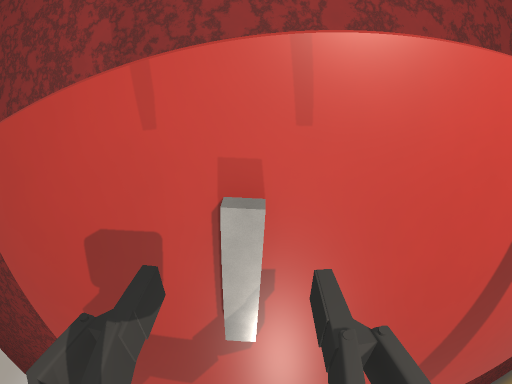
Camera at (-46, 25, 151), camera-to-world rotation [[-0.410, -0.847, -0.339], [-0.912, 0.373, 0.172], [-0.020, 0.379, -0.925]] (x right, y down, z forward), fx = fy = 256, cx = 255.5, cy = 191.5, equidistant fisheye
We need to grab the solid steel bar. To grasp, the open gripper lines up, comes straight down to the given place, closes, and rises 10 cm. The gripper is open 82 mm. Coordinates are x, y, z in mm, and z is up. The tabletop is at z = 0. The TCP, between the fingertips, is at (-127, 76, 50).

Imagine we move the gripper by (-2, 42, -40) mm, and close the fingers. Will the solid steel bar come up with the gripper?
No.

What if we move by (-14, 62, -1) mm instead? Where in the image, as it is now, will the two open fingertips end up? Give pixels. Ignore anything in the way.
(109, 310) and (221, 325)

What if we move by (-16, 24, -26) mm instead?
(160, 280) and (278, 285)

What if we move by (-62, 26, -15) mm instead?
(189, 332) and (299, 335)
